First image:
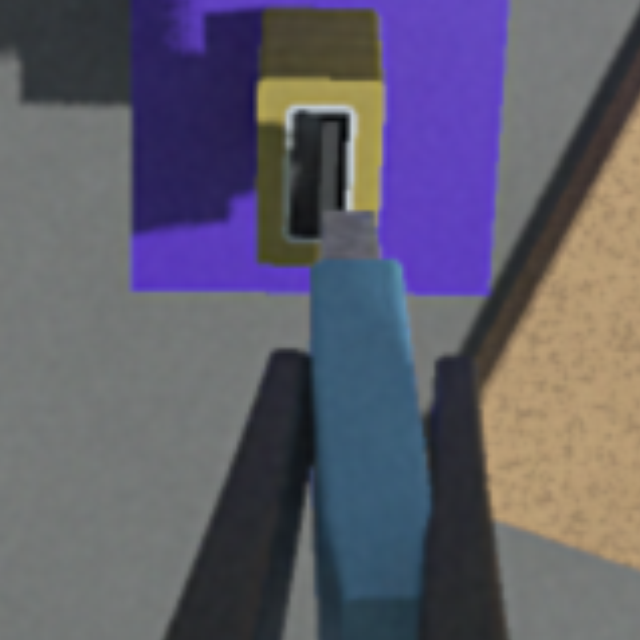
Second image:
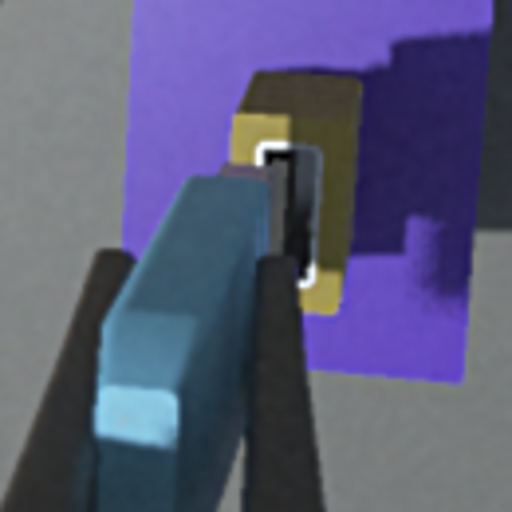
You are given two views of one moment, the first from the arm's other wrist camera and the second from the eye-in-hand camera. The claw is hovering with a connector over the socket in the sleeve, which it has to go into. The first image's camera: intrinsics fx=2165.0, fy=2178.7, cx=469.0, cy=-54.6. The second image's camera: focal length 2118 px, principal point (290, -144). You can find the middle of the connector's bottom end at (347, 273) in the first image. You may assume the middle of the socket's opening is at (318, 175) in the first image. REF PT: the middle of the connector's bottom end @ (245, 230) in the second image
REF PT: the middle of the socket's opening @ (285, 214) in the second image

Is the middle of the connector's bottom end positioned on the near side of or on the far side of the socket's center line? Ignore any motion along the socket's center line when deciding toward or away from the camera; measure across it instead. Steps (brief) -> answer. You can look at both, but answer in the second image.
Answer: The second image: tip at (245, 230), socket at (285, 214)
The first image: tip at (347, 273), socket at (318, 175)
Let g be the gap along the axis, d the offset away from the second image's camera, and s the offset to the right in the second image
s ≈ -2.9 mm
In the second image it looks 2.3 mm out along the axis: 0.33 g + 0.94 d + 0.02 s = 2.3
In the first image it looks 8.1 mm out along the axis: 0.47 g - 0.85 d - 0.25 s = 8.1
Solving: g = 12.4 mm, d = -1.8 mm
Final answer: near side

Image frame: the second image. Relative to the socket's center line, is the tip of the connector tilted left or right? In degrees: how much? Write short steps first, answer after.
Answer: Tip at (245, 230)
30 mm back along its center line: (185, 367)
If it were straight, that would be at (196, 369)
The difference has a component of 11.2 px left
At about 14.0 px/mm, that's 11.2 / 14.0 = 0.8 mm
Its rear end leans asin(0.8 / 30) = 2° that way, so its tip points right
Final answer: 2° right
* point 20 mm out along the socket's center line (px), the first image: (320, 295)
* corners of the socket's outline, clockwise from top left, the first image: (291, 109), (350, 111), (345, 238), (288, 237)
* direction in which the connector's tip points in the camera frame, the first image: [-0.10, -0.38, 0.92]
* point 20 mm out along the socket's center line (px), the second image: (261, 293)
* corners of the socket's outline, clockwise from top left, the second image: (262, 146), (317, 150), (309, 282), (254, 277)
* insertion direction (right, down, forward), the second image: [0.10, -0.16, 0.98]
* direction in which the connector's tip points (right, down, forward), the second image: [0.12, -0.15, 0.98]
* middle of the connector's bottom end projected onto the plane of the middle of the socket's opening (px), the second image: (261, 186)
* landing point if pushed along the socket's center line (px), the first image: (345, 200)
